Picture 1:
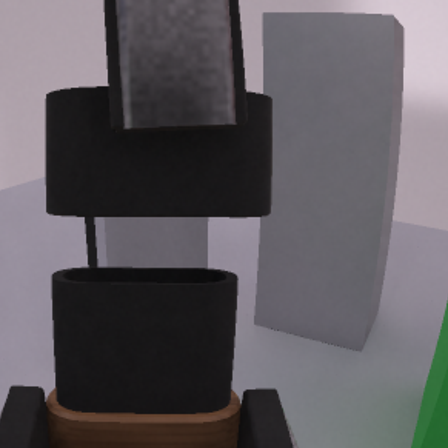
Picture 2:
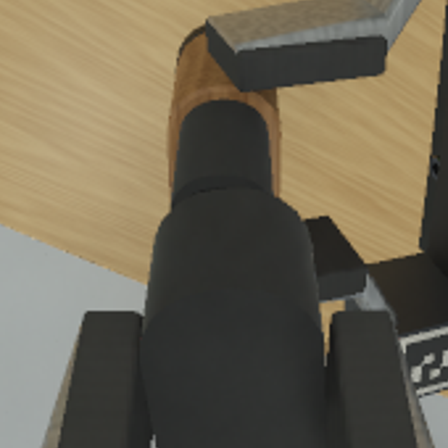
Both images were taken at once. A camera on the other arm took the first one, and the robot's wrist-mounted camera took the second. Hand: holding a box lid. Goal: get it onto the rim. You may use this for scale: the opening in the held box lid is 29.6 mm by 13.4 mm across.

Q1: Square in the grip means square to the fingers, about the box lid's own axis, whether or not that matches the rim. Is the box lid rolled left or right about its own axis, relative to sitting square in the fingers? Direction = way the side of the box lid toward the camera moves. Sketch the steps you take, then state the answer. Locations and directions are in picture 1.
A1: Across its leading end, its midline runs from x=47, y=212 to x=266, y=213
Square in the fingers, that would run from x=48, y=212 to x=268, y=214
So it's rolled about 4° right
=> right
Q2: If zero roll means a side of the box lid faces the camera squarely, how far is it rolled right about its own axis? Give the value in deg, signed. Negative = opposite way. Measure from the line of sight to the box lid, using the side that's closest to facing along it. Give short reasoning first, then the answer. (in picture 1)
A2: Across its leading end, its midline runs from x=47, y=212 to x=266, y=213
Square to the camera, that would run from x=48, y=211 to x=269, y=214
So it's rolled about 6° right
=> 6
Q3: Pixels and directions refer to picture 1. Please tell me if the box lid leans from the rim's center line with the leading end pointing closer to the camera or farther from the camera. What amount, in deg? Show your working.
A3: If it were straight, the box lid would be seen about 86° from end-on
It's seen about 86° from end-on
Its back end leans 86 - 86 = 0°
=> 0 deg
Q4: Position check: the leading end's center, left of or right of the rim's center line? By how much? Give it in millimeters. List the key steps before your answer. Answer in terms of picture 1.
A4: Leading end at x=159, y=212, rim at x=144, y=275
Gap along the axis ≈ 9.7 mm
Pushed straight on, it lands at x=158, y=277
Its miss has a component of 13.7 px right
Scale that way ≈ 6.64 px/mm
Offset = 13.7 / 6.64 = 2.1 mm
=> right, 2.1 mm
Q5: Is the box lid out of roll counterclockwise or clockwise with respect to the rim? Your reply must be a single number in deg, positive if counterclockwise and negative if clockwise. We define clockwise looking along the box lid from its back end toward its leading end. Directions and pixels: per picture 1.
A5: 4
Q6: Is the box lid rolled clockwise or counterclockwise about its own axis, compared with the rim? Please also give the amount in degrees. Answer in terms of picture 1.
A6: counterclockwise, 4 deg
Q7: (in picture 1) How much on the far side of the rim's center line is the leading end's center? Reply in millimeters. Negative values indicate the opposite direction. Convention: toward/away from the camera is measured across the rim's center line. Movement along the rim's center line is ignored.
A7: -1.8
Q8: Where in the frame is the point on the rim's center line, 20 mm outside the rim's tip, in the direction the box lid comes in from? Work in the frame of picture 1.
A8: x=145, y=142
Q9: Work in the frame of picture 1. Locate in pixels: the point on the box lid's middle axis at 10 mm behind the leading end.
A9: x=159, y=143
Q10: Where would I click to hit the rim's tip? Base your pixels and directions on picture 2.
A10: x=222, y=276
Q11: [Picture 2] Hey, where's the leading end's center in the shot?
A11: x=238, y=313
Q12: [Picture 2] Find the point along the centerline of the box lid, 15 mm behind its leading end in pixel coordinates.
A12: x=238, y=410
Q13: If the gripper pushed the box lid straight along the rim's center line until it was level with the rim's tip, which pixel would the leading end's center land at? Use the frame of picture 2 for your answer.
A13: x=237, y=262
